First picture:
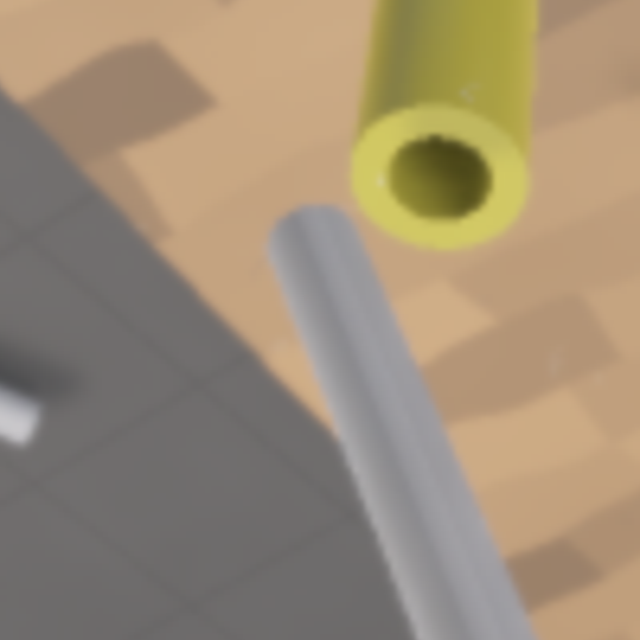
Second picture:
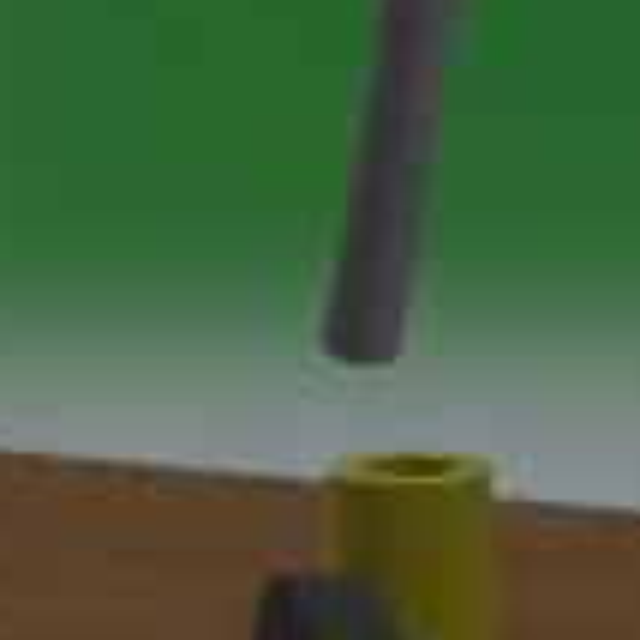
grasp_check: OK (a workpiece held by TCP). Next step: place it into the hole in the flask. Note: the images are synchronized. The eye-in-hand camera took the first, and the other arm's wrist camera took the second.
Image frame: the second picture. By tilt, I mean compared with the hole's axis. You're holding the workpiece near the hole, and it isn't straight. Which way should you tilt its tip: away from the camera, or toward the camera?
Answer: toward
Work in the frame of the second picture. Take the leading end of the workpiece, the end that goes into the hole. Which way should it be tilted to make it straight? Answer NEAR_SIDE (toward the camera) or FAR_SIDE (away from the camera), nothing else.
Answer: NEAR_SIDE
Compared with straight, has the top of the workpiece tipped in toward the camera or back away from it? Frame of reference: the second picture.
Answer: It has tipped 16 degrees in toward the camera.
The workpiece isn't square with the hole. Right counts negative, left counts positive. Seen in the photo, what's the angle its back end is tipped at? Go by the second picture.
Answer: -9°
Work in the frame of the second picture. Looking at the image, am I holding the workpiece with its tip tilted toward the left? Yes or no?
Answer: Yes
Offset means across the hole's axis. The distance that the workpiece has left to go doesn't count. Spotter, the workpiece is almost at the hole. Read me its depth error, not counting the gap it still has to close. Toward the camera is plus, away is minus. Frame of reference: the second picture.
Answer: -8.5 mm
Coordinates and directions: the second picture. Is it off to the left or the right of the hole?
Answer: left
